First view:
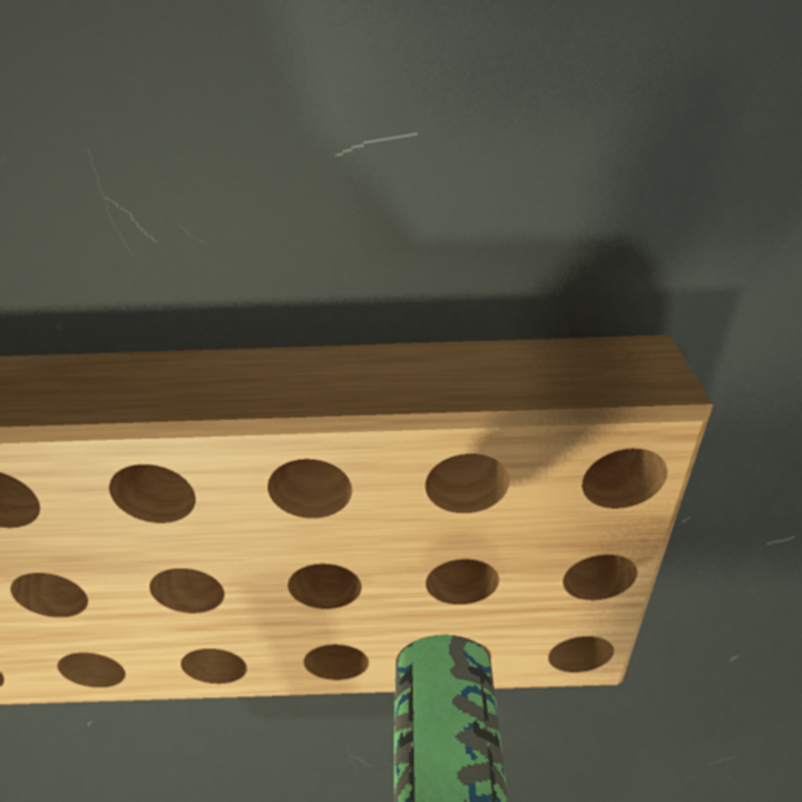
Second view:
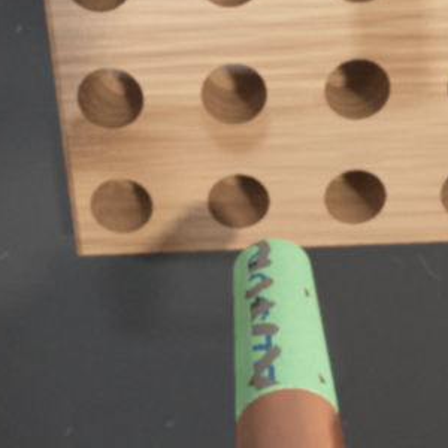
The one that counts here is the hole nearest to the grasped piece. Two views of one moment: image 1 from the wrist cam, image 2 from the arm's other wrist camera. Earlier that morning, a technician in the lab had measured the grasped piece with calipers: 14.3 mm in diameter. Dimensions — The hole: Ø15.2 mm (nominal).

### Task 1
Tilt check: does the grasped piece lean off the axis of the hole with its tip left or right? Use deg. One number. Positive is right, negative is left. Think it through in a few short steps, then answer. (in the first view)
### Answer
Tip at [442, 661]
10 mm back along its center line: [446, 726]
If it were straight, that would be at [447, 728]
The difference has a component of 1.1 px left
At about 7.27 px/mm, that's 1.1 / 7.27 = 0.2 mm
Its rear end leans asin(0.2 / 10) = 1° that way, so its tip points right
=> +1
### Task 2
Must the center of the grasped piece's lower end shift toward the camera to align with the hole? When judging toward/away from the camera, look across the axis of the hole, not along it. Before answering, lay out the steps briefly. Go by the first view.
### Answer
The first view: tip at [442, 661], hole at [467, 484]
The second view: tip at [271, 269], hole at [238, 201]
Let g be the gap along the axis, d the offset away from the first view's camera, and s the offset to the right in the first view
s ≈ -6.9 mm
In the first view it looks 25.5 mm out along the axis: 0.71 g + 0.7 d + 0.03 s = 25.5
In the second view it looks 11.9 mm out along the axis: 0.57 g - 0.82 d + 0.1 s = 11.9
Solving: g = 30.5 mm, d = 5.8 mm
=> Yes
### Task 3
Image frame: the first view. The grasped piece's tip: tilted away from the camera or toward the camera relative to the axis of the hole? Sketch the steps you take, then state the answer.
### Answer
Tip at [442, 661]
10 mm back along its center line: [446, 726]
If it were straight, that would be at [447, 728]
The difference has a component of 1.2 px toward the camera
At about 3.58 px/mm, that's 1.2 / 3.58 = 0.3 mm
Its rear end leans asin(0.3 / 10) = 2° that way, so its tip points away from the camera
=> Away
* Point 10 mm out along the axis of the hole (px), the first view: [473, 527]
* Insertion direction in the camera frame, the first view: [-0.02, -0.62, 0.79]
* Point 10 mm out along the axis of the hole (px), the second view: [238, 228]
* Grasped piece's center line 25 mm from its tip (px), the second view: [285, 397]
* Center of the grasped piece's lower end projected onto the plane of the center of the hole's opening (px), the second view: [264, 177]
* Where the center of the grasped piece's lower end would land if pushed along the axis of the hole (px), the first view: [431, 510]
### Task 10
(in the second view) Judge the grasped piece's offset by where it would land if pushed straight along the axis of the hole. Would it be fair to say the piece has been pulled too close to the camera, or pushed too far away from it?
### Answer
pulled
